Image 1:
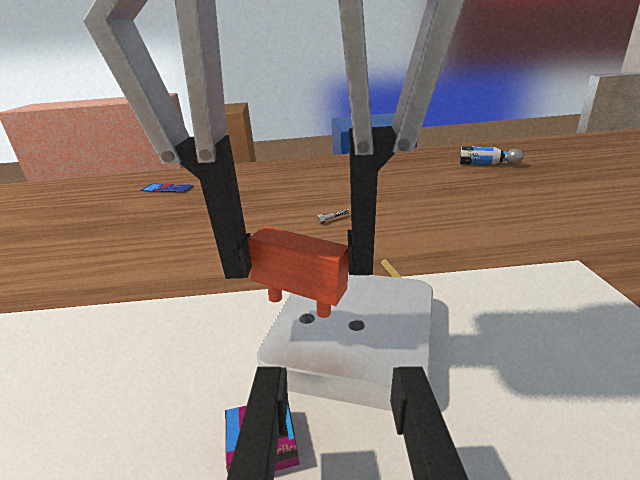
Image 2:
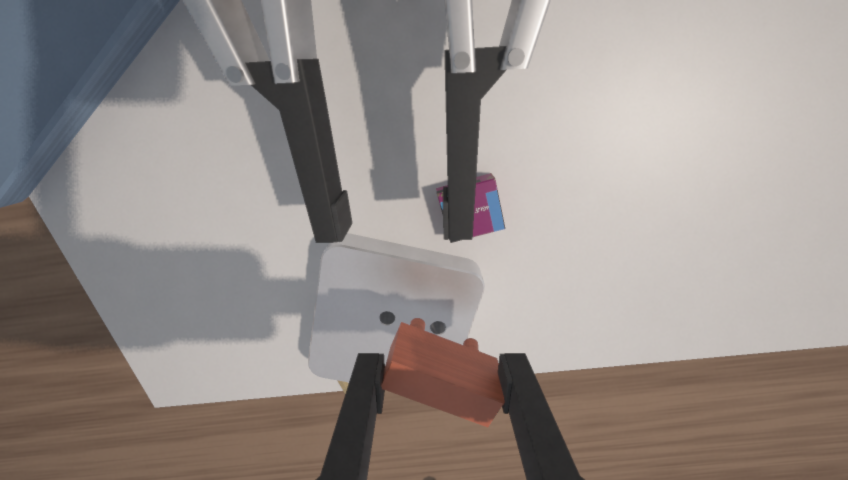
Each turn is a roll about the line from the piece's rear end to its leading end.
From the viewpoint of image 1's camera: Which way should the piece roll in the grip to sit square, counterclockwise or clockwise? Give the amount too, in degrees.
counterclockwise, 21°

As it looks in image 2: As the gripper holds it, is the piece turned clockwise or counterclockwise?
clockwise

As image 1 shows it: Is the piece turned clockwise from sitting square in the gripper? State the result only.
yes
